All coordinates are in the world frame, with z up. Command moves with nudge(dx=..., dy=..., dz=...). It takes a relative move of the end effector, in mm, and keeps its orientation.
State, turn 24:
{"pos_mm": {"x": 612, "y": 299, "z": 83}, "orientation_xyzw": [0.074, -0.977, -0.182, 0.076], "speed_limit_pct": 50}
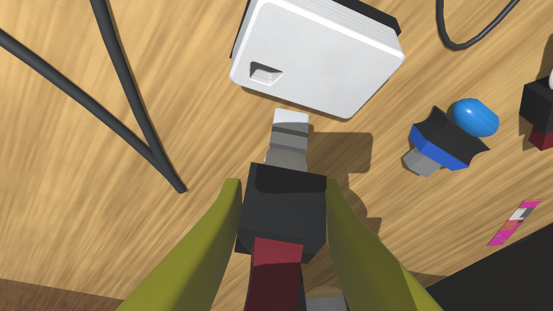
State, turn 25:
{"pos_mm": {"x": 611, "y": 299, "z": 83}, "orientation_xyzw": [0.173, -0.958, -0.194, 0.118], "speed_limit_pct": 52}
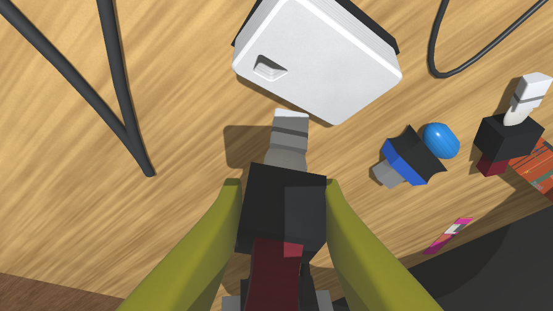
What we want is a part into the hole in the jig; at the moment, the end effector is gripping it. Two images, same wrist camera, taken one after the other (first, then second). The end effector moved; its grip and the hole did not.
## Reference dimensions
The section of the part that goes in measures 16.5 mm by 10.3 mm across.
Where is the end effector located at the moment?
{"x": 611, "y": 299, "z": 83}
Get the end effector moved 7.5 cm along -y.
nudge(dx=0, dy=-75, dz=0)
